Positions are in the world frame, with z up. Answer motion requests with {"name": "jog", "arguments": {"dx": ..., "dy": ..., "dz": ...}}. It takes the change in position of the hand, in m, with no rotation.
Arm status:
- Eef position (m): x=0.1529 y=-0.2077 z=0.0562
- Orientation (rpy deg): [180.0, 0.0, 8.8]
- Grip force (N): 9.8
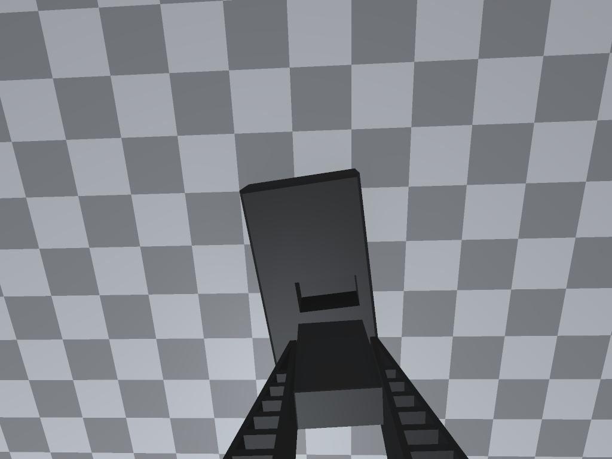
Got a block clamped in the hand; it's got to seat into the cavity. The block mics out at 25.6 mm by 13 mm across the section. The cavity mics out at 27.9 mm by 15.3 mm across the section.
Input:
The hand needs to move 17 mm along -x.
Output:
{"name": "jog", "arguments": {"dx": -0.0170, "dy": 0.0000, "dz": 0.0000}}

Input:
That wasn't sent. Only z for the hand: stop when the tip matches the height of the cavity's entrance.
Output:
{"name": "jog", "arguments": {"dx": 0.0000, "dy": 0.0000, "dz": -0.0202}}
